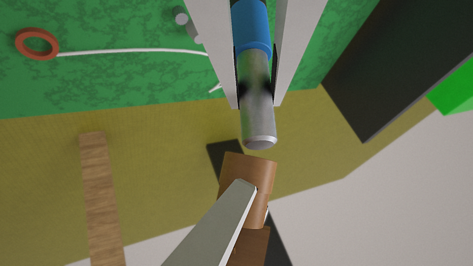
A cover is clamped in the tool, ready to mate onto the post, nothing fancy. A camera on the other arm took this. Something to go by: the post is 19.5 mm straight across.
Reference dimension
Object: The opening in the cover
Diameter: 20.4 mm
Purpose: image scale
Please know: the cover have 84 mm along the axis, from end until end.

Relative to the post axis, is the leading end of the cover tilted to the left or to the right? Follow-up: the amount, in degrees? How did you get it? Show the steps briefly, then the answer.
Leading end at [251, 156]
50 mm back along its center line: [231, 250]
If it were straight, that would be at [258, 257]
The difference has a component of 27.8 px to the left
At about 1.99 px/mm, that's 27.8 / 1.99 = 14.0 mm
Its tail end leans asin(14.0 / 50) = 16° that way, so its leading end points to the right
Answer: 16° right
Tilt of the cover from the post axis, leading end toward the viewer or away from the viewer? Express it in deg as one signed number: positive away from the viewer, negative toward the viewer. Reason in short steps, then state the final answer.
If it were straight, the cover would be seen about 73° from end-on
It's seen about 87° from end-on
Its tail end leans 87 - 73 = 14° away from the viewer, so its leading end points toward the viewer
Answer: -14
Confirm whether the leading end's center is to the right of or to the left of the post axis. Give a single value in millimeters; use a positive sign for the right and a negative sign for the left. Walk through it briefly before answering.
Leading end at [251, 156], post at [259, 145]
Gap along the axis ≈ 5.3 mm
Pushed straight on, it lands at [250, 147]
Its miss has a component of 9.3 px to the left
Scale that way ≈ 1.82 px/mm
Offset = 9.3 / 1.82 = 5.1 mm
Answer: -5.1
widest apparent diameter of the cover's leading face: 53 px
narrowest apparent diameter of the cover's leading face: 3 px
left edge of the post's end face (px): [245, 146]
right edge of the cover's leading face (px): [277, 162]
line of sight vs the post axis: 71°
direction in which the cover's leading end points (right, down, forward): [0.21, -0.97, 0.12]
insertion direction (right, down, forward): [-0.06, -0.93, 0.37]
